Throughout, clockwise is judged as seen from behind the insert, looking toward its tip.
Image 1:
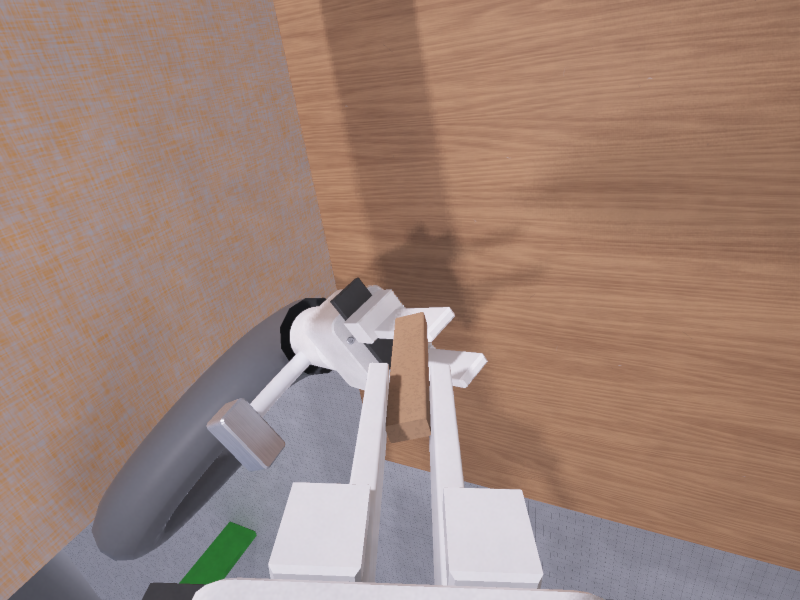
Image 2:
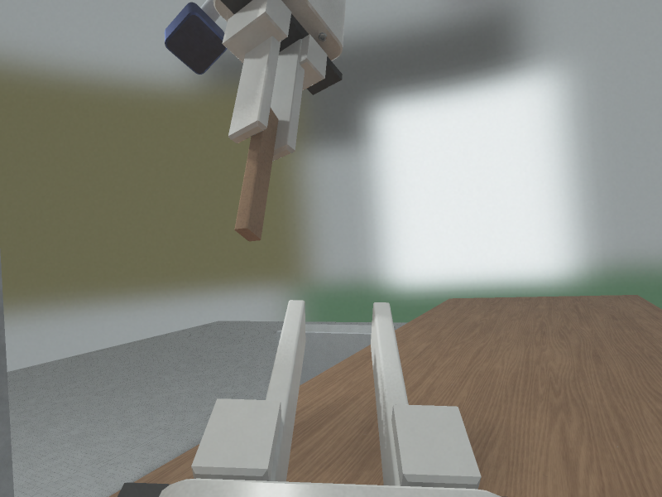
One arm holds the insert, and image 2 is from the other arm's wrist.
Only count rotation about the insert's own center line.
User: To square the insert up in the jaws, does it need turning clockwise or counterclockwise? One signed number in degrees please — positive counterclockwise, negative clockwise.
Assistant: -17

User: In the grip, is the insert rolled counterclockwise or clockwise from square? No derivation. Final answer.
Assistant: counterclockwise

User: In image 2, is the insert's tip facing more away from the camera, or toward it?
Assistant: toward
